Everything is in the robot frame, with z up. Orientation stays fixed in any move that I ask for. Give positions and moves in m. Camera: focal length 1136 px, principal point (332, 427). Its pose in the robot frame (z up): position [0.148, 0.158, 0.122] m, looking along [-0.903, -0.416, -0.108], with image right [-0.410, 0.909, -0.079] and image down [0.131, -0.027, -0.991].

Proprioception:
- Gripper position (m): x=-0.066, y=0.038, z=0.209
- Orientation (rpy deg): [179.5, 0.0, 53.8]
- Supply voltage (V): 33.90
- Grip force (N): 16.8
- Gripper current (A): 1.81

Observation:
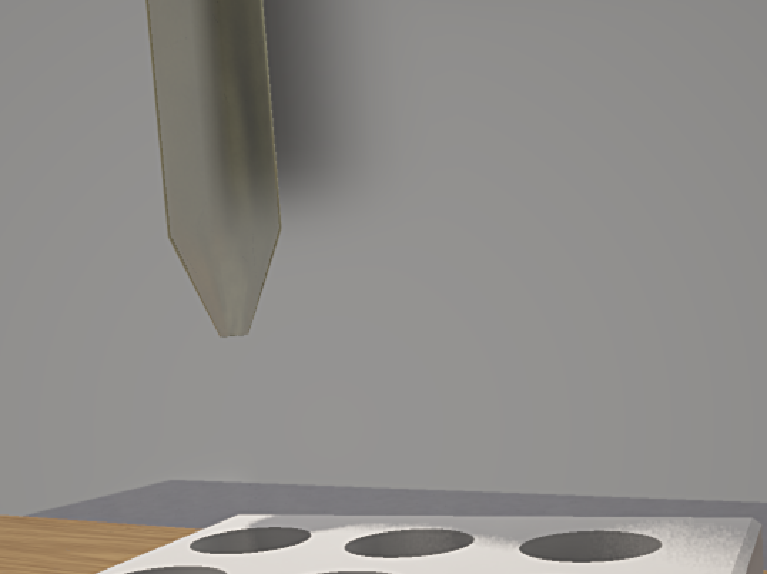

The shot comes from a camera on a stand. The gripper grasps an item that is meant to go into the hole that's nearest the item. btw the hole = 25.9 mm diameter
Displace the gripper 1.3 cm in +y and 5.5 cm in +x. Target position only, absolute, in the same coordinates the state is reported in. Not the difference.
x=-0.011, y=0.051, z=0.209
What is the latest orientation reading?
[179.5, 0.0, 53.8]
